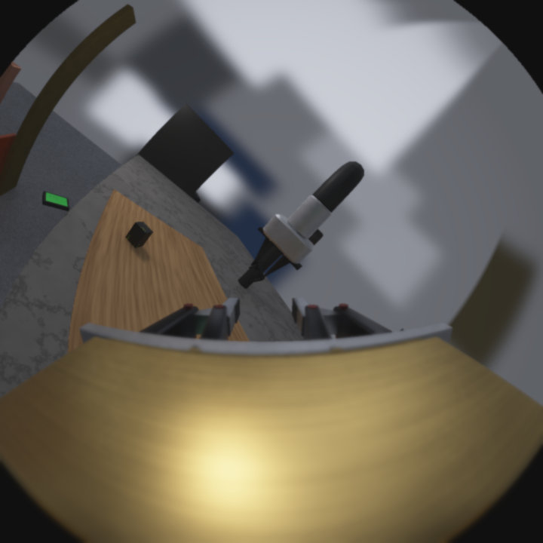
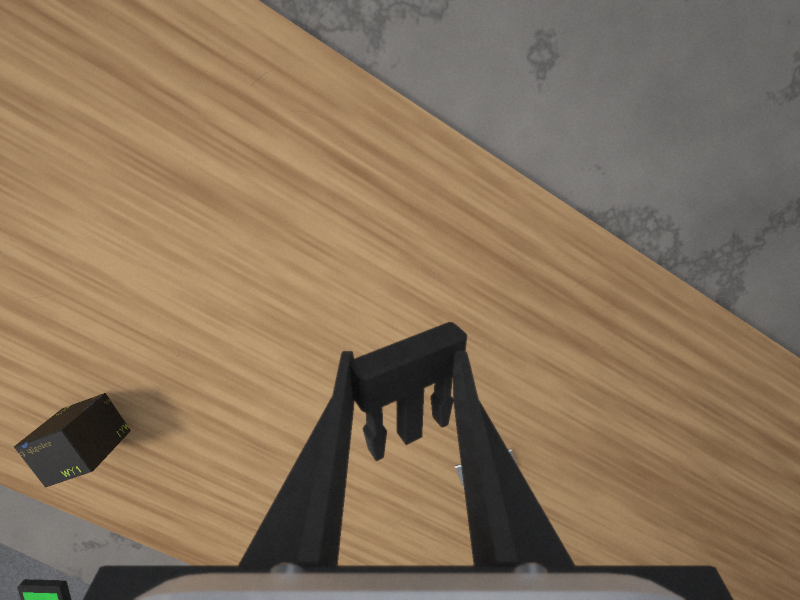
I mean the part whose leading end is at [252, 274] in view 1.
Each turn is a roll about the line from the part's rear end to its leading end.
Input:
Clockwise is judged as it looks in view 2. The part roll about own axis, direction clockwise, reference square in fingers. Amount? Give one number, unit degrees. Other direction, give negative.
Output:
-31
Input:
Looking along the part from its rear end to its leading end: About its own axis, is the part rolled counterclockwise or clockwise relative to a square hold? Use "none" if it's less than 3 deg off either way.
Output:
Counterclockwise
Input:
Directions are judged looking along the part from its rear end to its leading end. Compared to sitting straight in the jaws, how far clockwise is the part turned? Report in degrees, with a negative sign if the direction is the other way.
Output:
-31
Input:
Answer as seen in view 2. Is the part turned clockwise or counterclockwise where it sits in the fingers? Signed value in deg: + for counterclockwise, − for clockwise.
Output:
+31
